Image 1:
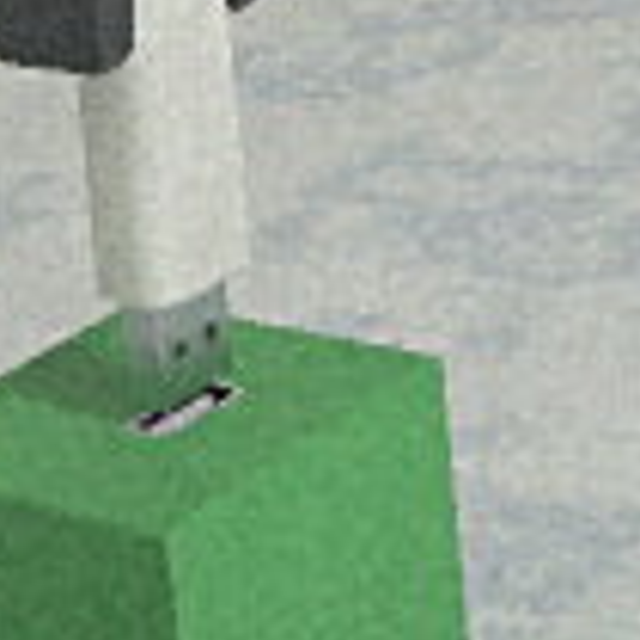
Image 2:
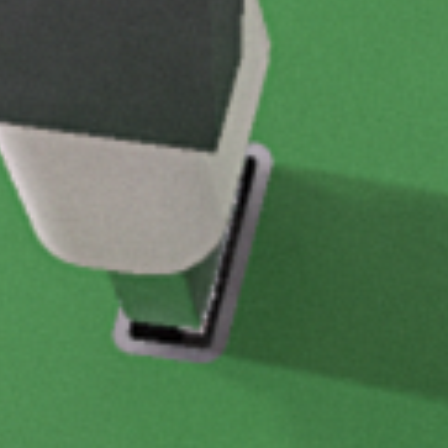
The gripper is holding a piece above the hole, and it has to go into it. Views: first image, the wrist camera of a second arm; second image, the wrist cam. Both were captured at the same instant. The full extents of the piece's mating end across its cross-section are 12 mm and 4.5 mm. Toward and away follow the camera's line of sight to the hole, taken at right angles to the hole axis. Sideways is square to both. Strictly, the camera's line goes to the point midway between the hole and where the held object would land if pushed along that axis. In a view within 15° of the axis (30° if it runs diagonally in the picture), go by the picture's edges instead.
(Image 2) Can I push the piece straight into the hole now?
Yes. It's lined up and straight, so push it straight in.
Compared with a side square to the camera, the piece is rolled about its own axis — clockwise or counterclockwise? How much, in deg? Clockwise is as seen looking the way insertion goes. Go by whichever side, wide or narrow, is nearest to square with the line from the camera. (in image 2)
31° clockwise
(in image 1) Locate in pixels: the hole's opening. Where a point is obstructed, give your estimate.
[185, 408]
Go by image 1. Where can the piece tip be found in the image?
[183, 388]
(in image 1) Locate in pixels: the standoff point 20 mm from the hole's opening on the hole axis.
[165, 226]
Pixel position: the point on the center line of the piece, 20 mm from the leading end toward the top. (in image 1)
[166, 205]
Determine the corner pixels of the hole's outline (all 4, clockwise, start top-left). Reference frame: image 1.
[130, 427], [203, 383], [239, 390], [166, 435]
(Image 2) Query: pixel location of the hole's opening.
[193, 246]
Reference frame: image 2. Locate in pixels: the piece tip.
[188, 229]
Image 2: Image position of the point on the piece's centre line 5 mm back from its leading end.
[175, 191]
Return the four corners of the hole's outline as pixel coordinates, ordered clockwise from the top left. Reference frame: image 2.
[178, 145], [259, 156], [209, 351], [126, 339]
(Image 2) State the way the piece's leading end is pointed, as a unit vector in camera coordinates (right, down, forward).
[0.00, 0.54, 0.84]
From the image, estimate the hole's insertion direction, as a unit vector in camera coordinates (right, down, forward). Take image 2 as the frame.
[-0.03, 0.54, 0.84]
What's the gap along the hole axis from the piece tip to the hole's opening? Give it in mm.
2.2 mm
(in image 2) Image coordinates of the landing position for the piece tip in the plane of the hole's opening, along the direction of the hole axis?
[193, 246]
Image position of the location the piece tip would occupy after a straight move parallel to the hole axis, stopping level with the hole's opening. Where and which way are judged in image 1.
[185, 408]
